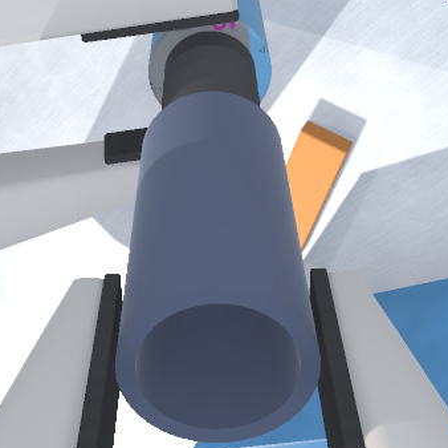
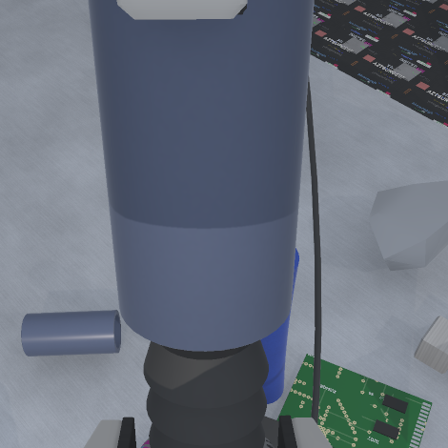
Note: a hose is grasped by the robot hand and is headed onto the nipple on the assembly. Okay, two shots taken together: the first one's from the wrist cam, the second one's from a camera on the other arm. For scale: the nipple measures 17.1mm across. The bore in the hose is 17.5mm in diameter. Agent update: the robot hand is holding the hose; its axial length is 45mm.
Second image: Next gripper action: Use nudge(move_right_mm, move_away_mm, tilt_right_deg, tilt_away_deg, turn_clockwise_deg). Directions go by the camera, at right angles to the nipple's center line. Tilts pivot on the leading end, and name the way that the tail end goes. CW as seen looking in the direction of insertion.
nudge(0.0, 0.0, 0, 0, 0)
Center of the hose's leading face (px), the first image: (212, 153)
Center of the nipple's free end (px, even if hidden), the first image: (211, 140)
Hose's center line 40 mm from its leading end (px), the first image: (217, 334)
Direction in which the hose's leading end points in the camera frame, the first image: [-0.01, -0.44, 0.90]
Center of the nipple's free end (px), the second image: (205, 328)
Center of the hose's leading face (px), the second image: (205, 301)
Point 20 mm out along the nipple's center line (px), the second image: (203, 183)
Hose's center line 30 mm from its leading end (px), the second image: (201, 50)
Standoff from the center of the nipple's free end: 4.2 mm
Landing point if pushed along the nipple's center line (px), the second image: (205, 328)
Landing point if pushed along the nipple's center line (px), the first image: (211, 140)
